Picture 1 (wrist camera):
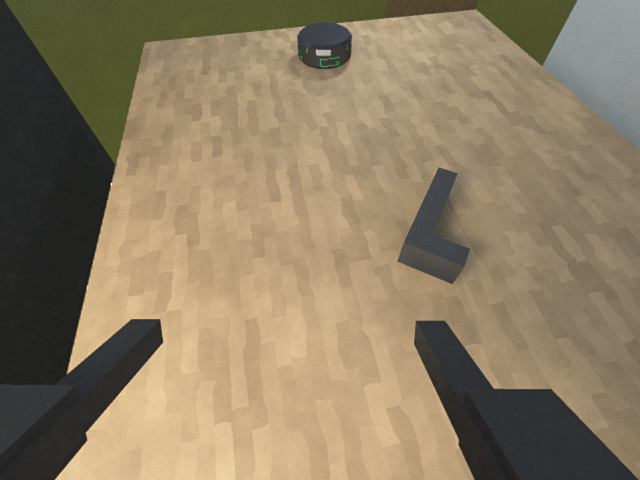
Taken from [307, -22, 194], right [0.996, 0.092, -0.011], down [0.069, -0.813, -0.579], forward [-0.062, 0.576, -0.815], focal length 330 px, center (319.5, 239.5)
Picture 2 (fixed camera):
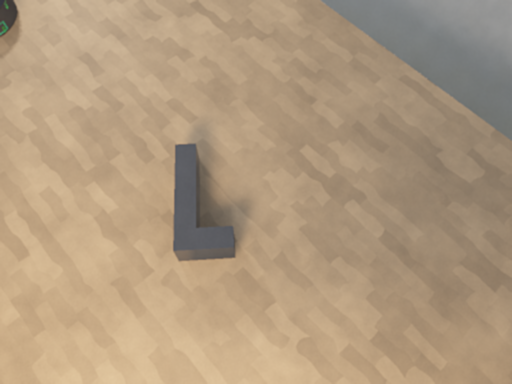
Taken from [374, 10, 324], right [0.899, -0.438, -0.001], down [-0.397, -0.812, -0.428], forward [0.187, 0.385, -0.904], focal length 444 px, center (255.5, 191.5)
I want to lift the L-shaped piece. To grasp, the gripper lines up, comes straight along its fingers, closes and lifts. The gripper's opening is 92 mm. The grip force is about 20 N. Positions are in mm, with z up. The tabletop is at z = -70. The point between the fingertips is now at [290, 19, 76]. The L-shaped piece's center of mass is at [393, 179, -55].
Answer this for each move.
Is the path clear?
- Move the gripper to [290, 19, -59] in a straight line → Yes.
